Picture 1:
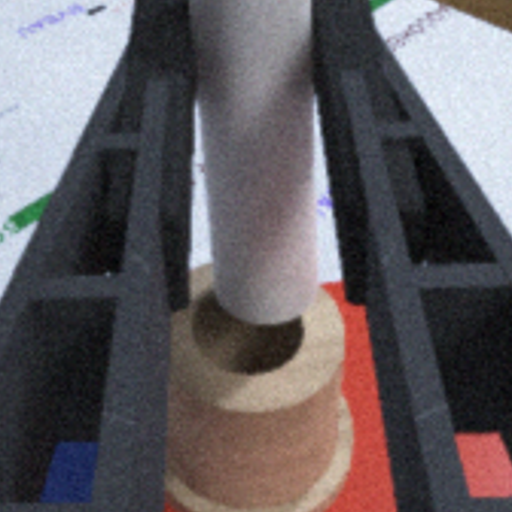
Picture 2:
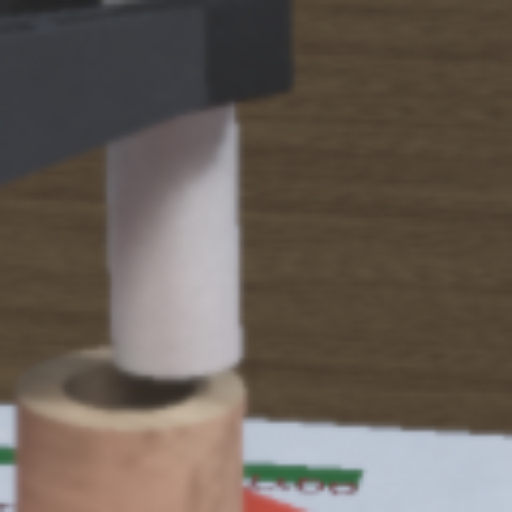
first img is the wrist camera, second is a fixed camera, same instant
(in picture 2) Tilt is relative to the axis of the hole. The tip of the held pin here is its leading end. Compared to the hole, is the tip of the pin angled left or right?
Right.

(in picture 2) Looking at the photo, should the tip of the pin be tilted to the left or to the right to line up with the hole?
To the left.

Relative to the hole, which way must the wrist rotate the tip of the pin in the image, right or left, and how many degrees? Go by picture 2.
Left, 2 degrees

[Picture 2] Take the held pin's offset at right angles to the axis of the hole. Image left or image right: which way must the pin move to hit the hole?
Image left

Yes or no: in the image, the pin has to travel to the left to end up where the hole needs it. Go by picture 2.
Yes

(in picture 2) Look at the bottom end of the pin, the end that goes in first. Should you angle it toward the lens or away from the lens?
away

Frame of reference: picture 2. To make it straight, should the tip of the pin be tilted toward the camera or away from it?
The tip should be tilted 3° away from the camera.

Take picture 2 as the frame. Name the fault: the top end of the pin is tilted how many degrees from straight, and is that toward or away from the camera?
3 degrees away from the camera
